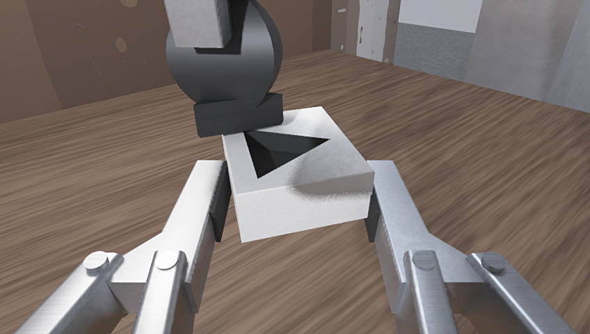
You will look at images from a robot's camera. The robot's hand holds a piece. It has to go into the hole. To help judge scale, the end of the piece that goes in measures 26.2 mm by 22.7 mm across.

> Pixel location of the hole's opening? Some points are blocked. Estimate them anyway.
(277, 146)
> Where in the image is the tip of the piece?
(236, 124)
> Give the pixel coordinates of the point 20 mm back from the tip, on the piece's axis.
(229, 58)
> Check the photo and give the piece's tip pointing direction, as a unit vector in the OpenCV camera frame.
[0.03, 0.91, 0.41]
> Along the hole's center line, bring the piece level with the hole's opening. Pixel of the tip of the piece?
(236, 131)
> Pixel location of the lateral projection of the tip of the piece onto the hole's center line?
(276, 139)
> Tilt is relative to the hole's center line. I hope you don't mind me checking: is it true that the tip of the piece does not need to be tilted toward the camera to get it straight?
Yes
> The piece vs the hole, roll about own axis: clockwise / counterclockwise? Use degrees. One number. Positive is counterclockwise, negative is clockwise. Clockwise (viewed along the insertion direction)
-20
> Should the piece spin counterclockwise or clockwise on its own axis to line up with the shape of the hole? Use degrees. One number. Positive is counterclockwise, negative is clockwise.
+20
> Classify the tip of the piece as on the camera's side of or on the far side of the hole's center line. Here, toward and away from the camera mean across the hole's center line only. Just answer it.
Far side
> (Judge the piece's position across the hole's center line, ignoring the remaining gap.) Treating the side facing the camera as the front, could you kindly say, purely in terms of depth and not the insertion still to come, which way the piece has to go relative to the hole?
Toward the front
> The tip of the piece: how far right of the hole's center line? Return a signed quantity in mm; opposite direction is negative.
-11.8
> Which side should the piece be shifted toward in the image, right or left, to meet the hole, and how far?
Right, 11.8 mm
